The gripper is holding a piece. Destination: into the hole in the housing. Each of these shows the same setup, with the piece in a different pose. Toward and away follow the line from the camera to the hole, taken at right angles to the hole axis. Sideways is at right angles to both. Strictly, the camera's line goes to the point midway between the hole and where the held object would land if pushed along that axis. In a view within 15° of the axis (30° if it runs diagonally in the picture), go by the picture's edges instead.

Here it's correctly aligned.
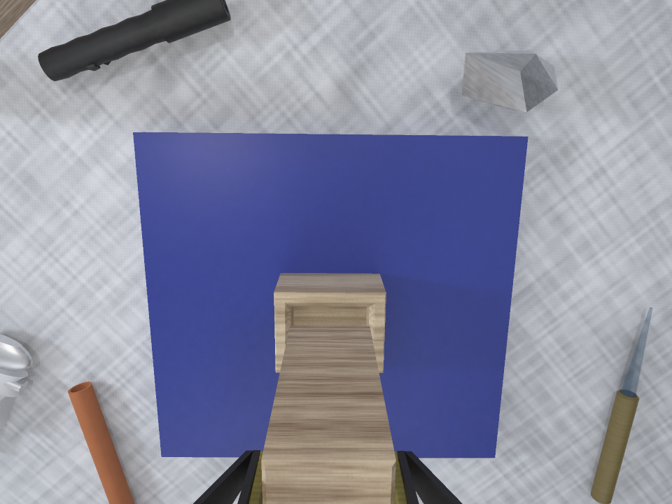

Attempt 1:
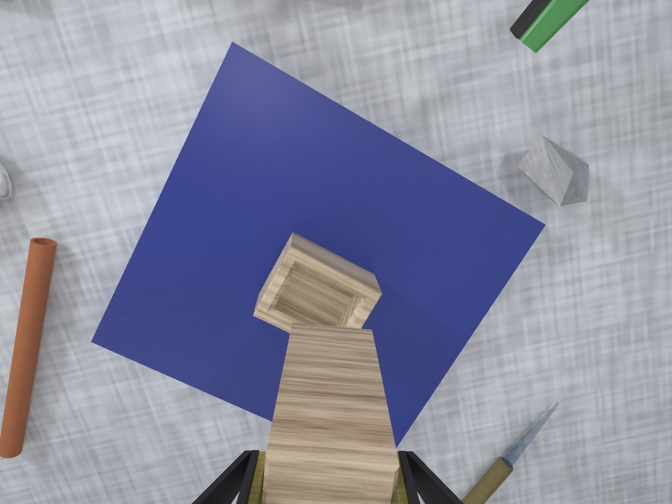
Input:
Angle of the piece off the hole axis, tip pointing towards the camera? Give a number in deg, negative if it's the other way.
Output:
-2
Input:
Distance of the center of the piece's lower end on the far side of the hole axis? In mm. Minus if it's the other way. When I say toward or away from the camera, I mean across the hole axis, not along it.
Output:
6
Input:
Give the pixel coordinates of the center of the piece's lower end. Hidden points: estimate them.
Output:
[329, 349]

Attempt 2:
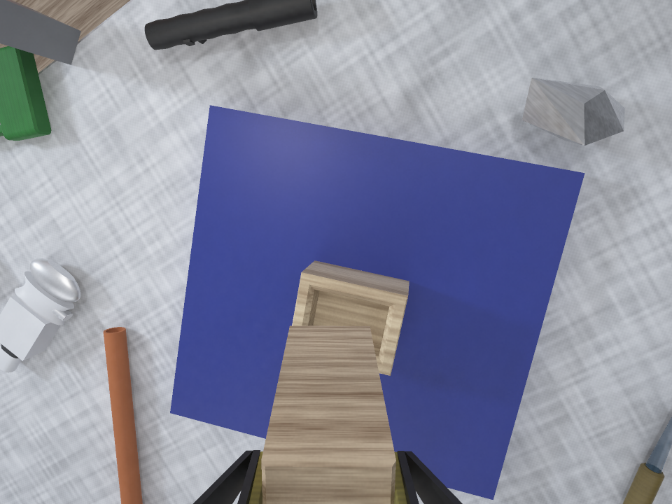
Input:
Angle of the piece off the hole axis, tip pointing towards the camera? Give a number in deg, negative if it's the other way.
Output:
0
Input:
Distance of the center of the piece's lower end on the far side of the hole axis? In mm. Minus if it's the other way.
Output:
4
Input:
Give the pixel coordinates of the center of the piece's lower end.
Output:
[329, 349]

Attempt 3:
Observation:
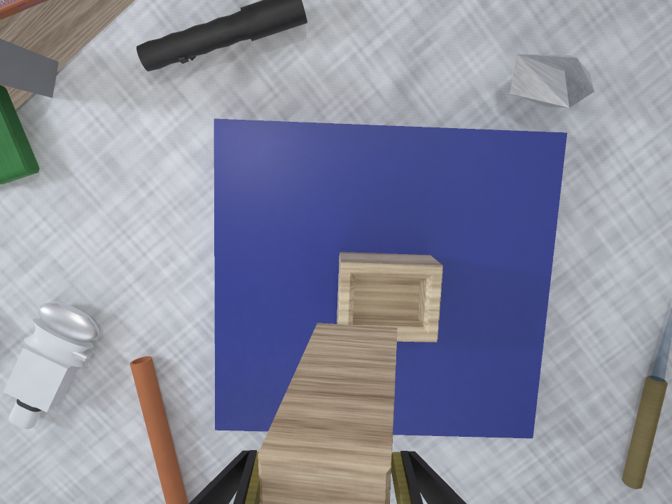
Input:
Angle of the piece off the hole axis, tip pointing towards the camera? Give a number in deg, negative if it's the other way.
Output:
2
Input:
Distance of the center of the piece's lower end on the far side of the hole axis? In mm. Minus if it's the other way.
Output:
3
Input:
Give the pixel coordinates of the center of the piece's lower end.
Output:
[356, 349]
